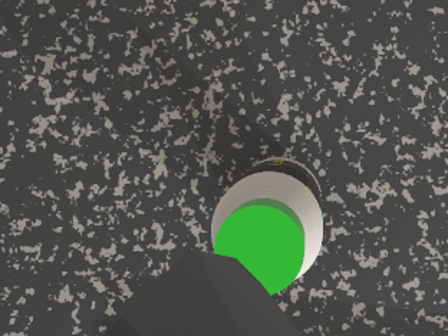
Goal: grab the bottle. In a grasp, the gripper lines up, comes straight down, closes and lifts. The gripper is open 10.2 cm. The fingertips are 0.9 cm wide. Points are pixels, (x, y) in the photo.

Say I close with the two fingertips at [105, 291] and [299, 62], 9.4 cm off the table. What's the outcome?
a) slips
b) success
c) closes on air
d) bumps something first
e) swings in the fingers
c
